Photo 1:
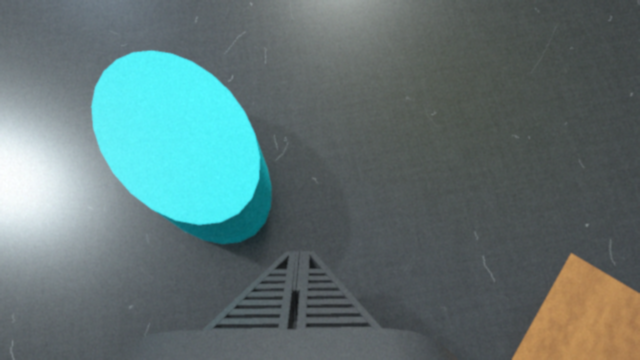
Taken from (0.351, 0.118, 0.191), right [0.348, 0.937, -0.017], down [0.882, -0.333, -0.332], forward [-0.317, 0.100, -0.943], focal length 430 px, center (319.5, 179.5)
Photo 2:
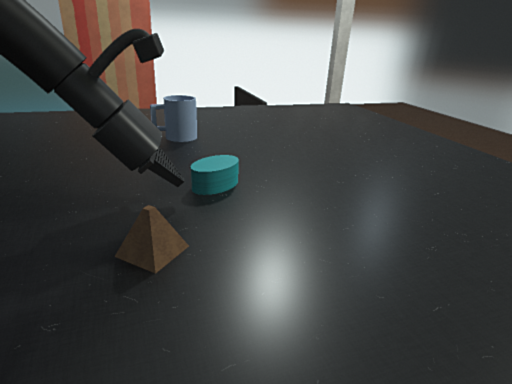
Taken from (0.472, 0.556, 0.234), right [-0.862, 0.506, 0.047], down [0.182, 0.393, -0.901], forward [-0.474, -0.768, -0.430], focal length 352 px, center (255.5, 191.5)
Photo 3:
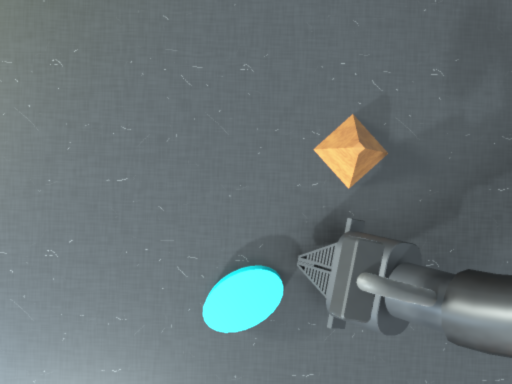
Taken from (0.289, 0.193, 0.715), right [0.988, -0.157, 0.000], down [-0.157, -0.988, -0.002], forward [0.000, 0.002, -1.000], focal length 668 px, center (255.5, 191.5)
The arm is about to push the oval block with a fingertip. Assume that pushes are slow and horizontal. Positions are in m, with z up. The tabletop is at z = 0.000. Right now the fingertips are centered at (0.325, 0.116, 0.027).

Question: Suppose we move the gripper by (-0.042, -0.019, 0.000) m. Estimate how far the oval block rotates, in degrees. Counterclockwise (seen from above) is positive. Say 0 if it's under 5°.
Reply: 0
